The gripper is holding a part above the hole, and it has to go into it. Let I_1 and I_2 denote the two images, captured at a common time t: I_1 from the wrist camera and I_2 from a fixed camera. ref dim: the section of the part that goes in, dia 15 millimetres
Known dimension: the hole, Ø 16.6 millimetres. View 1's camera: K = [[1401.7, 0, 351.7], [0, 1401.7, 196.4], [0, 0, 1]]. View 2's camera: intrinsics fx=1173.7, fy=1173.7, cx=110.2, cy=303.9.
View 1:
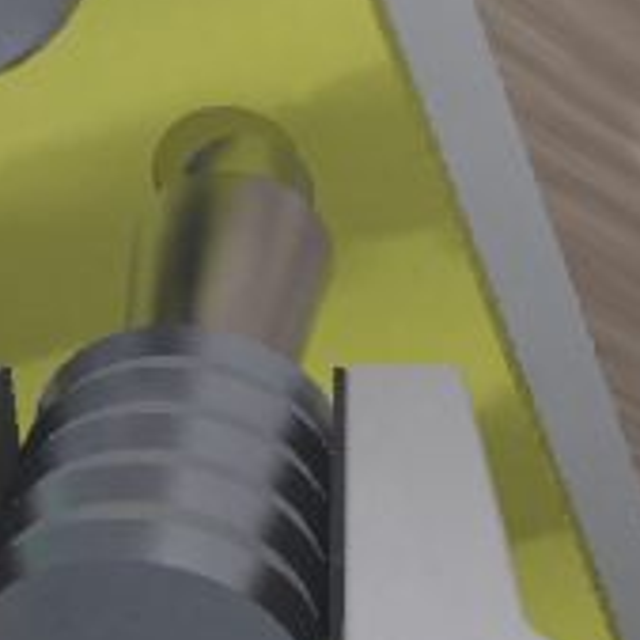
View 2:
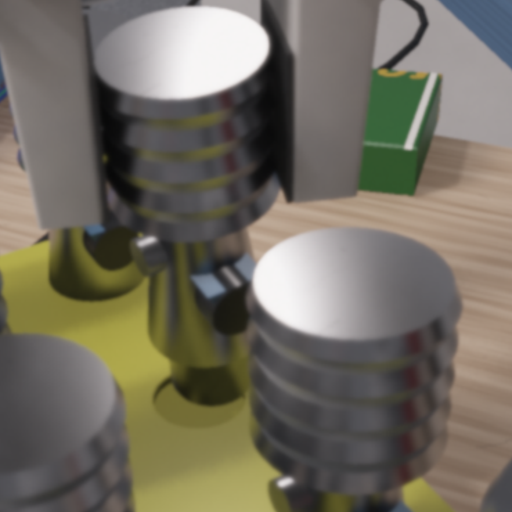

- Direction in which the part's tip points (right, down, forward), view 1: [0.05, -0.52, 0.85]
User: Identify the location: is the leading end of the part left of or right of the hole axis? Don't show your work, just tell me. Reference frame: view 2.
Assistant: Right
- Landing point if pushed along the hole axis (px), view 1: (250, 174)
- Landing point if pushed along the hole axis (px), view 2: (213, 395)
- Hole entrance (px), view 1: (226, 175)
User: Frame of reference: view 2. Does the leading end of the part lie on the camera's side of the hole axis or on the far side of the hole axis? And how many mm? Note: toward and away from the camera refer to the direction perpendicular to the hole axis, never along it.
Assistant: 0.4 mm to the far side
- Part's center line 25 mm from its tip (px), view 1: (218, 326)
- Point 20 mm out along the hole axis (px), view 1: (210, 258)
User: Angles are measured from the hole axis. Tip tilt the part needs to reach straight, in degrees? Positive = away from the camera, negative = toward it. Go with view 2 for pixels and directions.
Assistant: -6°
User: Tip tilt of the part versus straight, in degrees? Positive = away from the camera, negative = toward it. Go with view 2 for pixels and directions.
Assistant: +6°
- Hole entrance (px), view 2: (198, 396)
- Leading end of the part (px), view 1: (248, 190)
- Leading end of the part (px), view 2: (213, 377)
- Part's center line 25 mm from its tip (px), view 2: (202, 272)
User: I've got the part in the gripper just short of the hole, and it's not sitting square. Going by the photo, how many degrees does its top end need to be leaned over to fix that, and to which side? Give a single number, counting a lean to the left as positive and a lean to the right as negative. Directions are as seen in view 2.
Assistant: -2°
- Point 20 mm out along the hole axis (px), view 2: (194, 308)
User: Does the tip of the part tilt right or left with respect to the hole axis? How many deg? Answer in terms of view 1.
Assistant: 2 degrees right
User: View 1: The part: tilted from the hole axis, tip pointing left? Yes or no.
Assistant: No
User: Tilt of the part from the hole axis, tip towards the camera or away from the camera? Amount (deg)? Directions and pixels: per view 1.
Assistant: 7 degrees towards
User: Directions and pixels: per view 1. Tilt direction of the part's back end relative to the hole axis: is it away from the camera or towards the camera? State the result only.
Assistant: Away
